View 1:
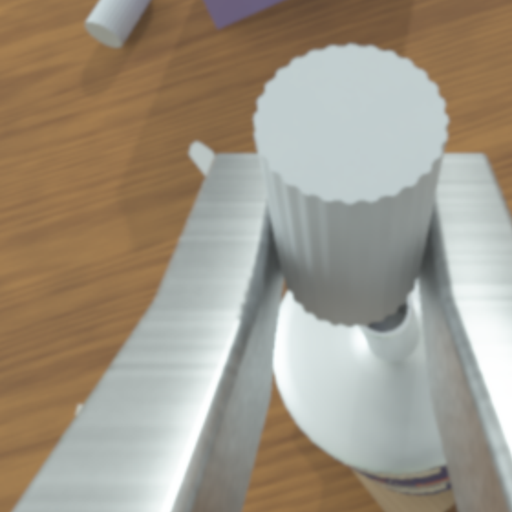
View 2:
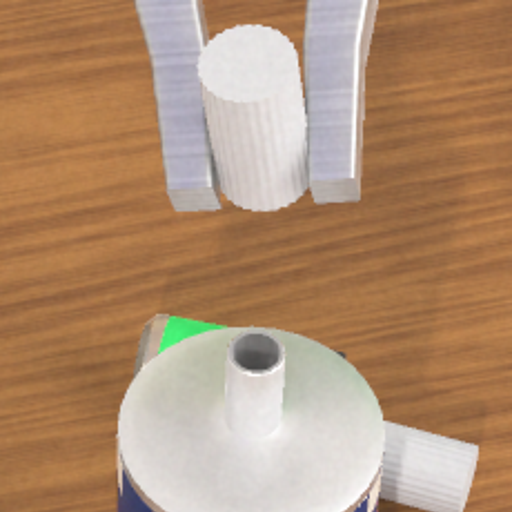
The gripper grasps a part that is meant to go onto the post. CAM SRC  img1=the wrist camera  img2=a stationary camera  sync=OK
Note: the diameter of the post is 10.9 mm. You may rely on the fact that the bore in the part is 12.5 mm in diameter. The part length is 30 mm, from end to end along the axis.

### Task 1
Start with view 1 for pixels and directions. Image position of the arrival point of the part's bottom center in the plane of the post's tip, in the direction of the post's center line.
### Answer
(383, 342)
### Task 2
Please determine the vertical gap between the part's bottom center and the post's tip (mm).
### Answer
42
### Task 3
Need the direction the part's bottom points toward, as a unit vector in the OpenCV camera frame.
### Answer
[0.00, 0.51, 0.86]
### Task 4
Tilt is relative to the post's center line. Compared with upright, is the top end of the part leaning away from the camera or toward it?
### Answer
away
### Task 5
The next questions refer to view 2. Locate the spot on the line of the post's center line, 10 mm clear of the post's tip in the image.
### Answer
(258, 317)
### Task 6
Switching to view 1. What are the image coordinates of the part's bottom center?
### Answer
(350, 261)
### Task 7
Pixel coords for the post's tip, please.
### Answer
(383, 307)
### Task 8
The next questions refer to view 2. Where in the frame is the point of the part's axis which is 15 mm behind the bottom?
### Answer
(256, 118)
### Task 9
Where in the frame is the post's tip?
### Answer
(256, 352)
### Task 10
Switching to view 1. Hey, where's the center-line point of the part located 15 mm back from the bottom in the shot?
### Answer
(350, 200)
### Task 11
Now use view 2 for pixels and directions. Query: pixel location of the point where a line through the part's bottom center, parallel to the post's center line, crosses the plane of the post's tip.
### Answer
(256, 326)
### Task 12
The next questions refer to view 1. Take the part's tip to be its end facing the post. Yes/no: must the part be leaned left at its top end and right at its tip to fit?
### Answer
yes
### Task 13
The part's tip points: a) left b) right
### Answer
a
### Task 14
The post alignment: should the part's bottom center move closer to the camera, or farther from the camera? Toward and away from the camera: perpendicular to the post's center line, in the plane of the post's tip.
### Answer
farther
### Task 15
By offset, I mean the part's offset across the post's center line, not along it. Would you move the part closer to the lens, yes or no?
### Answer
No
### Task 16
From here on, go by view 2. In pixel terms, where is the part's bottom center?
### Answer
(265, 173)
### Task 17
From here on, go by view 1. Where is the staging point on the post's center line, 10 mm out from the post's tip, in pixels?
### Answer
(377, 290)
